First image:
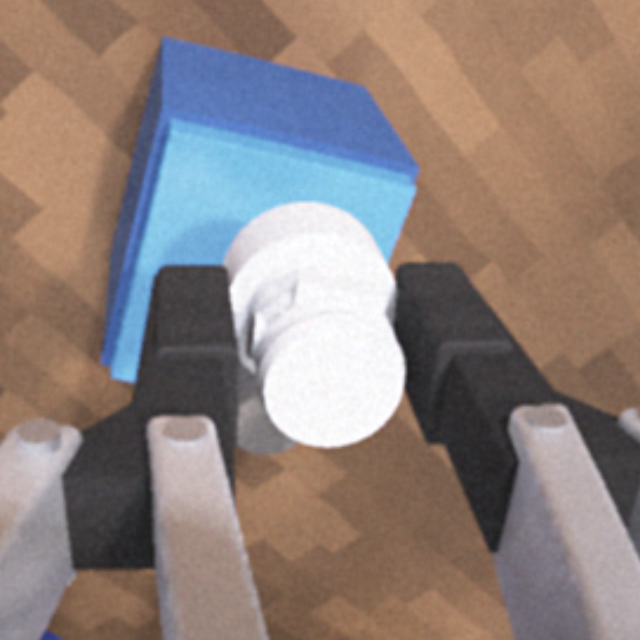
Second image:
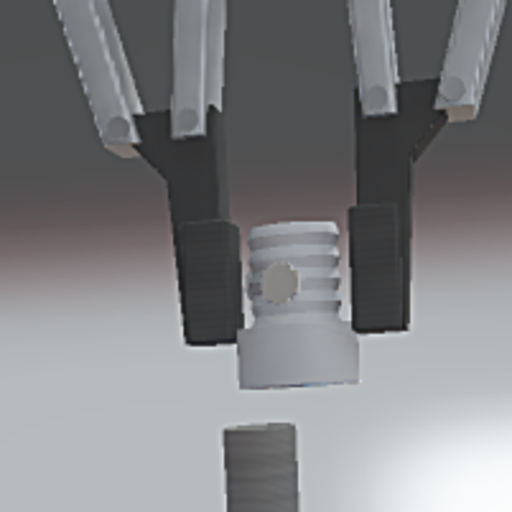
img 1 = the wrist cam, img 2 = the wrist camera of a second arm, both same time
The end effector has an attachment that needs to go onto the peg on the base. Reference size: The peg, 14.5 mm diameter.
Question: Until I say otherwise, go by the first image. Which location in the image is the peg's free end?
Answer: [268, 425]

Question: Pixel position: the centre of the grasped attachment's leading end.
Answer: [301, 278]

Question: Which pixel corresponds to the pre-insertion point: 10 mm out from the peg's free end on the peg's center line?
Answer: [274, 460]

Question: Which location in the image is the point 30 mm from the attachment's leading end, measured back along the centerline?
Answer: [330, 375]

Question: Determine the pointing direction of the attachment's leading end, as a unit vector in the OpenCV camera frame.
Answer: [-0.05, -0.46, 0.89]

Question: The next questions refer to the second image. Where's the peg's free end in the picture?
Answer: [259, 427]

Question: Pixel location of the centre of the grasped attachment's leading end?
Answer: [299, 386]

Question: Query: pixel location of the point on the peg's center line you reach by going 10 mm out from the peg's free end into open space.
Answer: [256, 375]

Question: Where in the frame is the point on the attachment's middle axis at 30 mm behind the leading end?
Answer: [293, 243]

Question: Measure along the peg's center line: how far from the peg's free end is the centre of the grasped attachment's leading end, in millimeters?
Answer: 5.4 mm

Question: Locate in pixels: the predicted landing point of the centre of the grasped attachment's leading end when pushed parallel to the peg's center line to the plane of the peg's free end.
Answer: [300, 411]

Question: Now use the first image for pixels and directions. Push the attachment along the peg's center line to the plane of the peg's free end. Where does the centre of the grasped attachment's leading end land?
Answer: [297, 262]

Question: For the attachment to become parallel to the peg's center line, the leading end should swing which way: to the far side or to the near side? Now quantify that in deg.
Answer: near side, 4°

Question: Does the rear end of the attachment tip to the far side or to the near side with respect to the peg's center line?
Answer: near side

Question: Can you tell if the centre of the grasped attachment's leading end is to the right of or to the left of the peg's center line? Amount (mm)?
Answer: right, 10.9 mm

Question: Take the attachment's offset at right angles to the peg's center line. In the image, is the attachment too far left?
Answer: No

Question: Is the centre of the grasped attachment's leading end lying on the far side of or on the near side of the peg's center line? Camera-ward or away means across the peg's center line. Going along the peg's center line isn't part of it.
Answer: near side
